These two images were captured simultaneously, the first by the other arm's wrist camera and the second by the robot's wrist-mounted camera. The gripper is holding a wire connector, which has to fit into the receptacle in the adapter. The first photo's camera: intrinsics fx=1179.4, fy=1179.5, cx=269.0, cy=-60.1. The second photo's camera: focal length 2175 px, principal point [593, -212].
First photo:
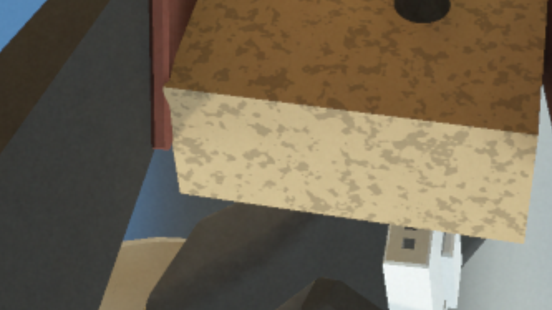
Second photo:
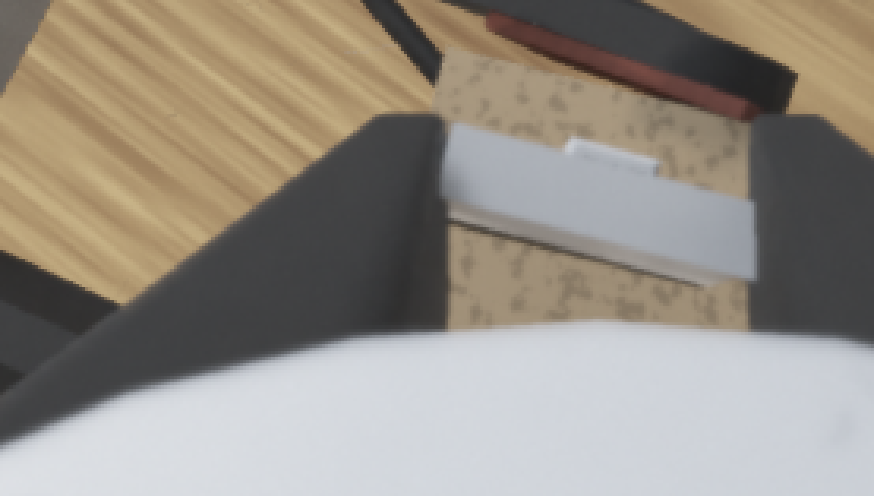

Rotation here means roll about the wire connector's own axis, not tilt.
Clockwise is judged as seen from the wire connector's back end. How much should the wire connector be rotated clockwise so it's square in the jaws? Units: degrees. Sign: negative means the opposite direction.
-14

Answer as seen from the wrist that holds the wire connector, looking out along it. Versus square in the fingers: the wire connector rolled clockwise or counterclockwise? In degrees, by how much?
clockwise, 14°

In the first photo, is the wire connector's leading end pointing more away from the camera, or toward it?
toward
